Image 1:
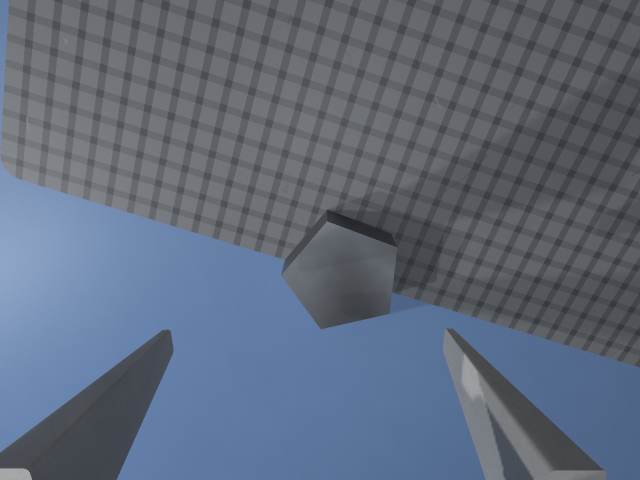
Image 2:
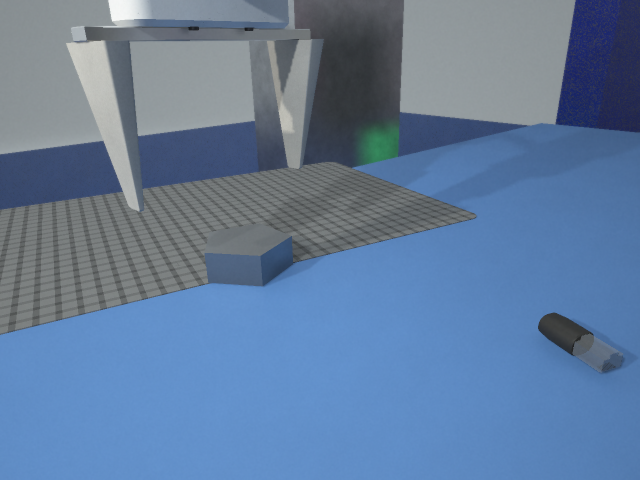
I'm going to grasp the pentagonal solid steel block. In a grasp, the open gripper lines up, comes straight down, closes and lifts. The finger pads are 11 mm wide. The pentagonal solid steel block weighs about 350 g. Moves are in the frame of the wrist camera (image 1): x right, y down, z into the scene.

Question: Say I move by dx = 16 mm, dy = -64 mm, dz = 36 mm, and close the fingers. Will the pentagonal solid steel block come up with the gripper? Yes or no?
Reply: No

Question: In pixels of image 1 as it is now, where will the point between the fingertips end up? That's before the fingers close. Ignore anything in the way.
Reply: (342, 191)

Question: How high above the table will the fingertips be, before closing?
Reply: 5 mm
